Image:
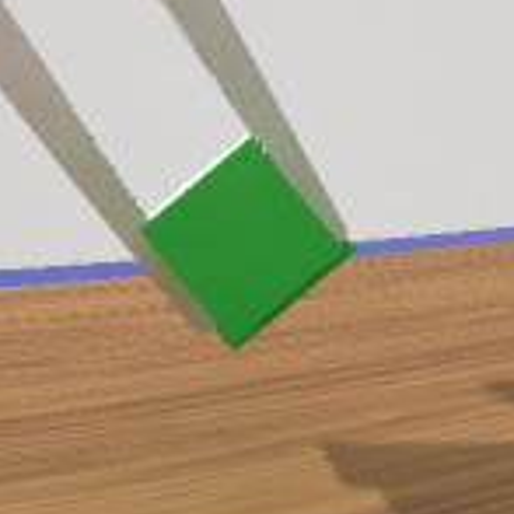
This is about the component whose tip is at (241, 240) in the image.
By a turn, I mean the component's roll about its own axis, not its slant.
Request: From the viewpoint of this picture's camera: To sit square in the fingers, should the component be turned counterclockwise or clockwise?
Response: clockwise
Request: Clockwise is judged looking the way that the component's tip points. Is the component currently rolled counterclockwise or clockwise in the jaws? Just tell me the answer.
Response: clockwise
